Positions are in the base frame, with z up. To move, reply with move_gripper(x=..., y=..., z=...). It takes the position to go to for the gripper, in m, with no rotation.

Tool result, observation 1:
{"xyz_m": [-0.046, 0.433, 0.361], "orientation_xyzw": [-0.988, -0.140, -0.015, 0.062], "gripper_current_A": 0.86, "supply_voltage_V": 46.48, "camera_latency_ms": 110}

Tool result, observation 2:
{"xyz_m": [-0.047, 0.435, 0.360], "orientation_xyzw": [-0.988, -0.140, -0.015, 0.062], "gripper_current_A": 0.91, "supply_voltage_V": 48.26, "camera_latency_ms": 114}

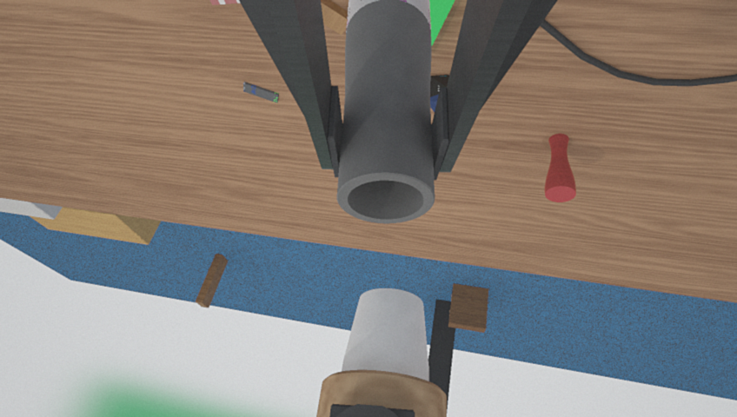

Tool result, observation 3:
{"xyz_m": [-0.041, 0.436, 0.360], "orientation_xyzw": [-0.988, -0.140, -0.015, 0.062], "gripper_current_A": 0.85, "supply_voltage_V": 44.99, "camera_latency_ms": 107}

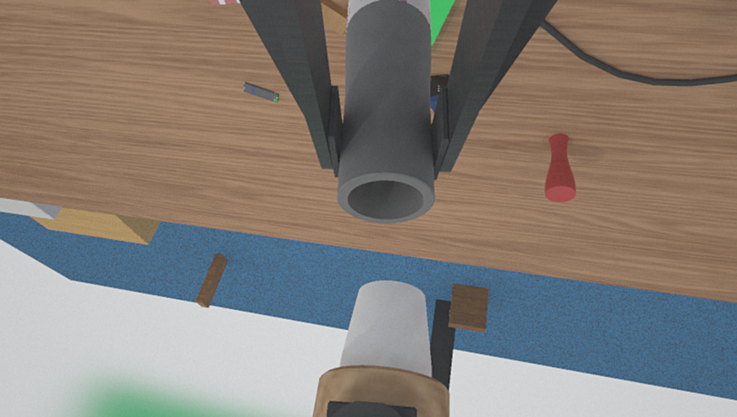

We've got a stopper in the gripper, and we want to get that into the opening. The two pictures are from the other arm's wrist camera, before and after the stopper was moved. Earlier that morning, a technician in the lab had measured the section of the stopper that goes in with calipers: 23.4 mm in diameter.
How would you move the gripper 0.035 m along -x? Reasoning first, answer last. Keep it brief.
Now at [-0.041, 0.436, 0.360]
Move by [-0.035, 0.000, 0.000]
x: -0.041 - 0.035 = -0.076
y: 0.436 + 0.000 = 0.436
z: 0.360 + 0.000 = 0.360
Answer: move_gripper(x=-0.076, y=0.436, z=0.360)
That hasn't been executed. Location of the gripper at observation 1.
[-0.046, 0.433, 0.361]
